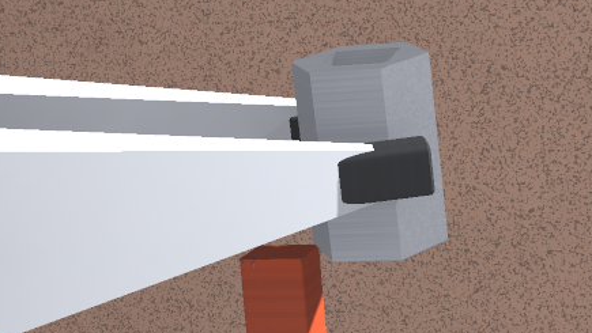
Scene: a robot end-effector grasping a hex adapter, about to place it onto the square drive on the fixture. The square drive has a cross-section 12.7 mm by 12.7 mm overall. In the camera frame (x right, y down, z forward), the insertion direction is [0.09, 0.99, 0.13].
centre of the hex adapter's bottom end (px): [379, 242]
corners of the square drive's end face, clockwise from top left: [238, 259], [258, 245], [319, 244], [301, 258]
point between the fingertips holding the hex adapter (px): [417, 142]
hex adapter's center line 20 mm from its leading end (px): [368, 141]
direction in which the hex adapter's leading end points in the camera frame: [0.14, 0.96, 0.23]
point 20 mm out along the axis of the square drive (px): [270, 151]
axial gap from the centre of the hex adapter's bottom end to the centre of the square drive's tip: 1.6 mm
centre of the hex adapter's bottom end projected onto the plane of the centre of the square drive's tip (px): [380, 250]
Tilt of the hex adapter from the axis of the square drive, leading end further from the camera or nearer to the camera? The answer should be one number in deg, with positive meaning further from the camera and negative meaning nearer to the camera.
6
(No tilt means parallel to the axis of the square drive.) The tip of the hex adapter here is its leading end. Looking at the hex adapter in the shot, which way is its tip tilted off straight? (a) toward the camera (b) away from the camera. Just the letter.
b
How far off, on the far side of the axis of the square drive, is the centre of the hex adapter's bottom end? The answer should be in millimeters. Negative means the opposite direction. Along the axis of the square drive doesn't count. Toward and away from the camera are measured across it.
-6.1
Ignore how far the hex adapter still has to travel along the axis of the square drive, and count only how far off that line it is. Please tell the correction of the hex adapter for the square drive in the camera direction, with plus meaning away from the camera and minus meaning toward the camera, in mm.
+6.1 mm
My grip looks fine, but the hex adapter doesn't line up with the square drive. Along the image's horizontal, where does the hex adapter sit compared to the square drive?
To the right of it.
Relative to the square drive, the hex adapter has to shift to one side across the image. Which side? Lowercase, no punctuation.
left
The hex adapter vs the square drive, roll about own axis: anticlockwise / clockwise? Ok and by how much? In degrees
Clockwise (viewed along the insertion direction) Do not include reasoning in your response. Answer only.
anticlockwise, 2°
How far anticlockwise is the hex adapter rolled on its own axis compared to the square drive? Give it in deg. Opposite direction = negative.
2
